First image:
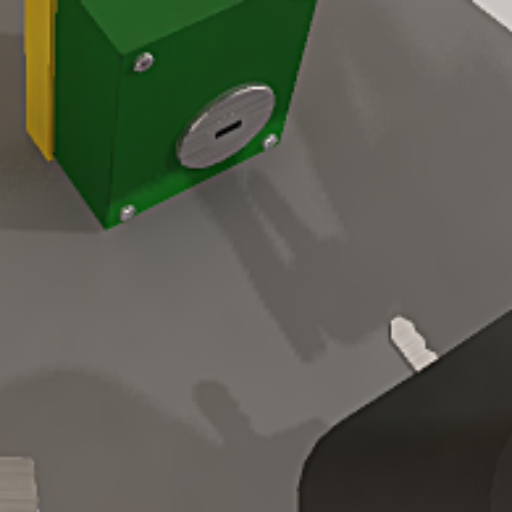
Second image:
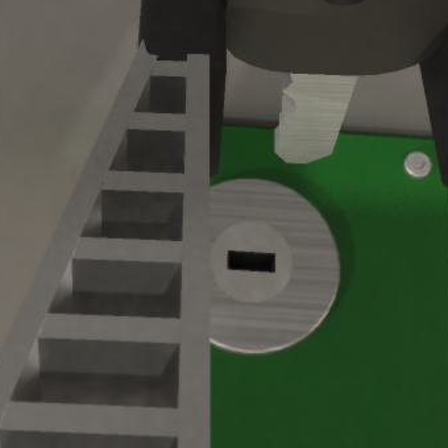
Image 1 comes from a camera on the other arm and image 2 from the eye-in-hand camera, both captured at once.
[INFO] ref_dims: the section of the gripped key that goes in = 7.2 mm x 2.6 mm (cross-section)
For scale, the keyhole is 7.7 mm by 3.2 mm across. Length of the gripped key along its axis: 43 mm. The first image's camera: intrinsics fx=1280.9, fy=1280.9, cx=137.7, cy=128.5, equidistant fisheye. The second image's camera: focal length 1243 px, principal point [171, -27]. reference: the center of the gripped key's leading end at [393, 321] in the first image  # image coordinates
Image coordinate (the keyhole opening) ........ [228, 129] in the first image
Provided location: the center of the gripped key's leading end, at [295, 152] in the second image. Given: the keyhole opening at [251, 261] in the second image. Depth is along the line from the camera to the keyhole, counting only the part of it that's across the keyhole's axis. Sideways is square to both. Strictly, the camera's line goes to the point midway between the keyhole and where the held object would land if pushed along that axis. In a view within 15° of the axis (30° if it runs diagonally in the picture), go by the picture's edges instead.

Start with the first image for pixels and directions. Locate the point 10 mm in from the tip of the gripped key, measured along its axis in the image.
[420, 355]
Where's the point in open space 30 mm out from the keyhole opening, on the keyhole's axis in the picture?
[299, 219]
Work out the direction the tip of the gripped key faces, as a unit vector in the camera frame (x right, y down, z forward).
[-0.53, -0.72, 0.45]
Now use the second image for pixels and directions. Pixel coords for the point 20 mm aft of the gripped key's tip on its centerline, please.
[316, 74]
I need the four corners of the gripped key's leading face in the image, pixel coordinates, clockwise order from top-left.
[286, 141], [305, 141], [305, 163], [286, 162]
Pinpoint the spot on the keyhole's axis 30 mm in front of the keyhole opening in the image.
[267, 200]
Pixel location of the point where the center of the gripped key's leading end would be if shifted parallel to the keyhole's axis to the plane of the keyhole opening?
[251, 301]
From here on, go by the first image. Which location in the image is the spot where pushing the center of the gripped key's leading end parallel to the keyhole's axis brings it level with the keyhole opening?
[230, 114]
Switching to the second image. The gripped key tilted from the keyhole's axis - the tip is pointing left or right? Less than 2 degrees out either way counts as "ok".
ok
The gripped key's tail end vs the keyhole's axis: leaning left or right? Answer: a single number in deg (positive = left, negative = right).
0
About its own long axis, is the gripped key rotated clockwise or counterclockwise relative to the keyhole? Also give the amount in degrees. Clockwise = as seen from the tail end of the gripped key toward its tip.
2 degrees counterclockwise
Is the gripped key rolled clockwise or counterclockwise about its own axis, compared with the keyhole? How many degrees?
2 degrees counterclockwise
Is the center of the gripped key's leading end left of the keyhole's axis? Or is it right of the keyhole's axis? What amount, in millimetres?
1.7 mm right
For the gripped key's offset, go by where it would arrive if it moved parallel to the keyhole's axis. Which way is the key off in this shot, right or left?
It's off to the right.
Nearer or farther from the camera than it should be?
nearer
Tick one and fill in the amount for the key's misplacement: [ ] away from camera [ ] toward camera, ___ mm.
Toward camera, 6.1 mm
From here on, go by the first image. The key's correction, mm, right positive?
-2.7 mm
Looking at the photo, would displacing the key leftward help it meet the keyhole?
Yes
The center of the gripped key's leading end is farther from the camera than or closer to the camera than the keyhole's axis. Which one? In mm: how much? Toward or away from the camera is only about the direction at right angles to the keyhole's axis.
5.8 mm closer
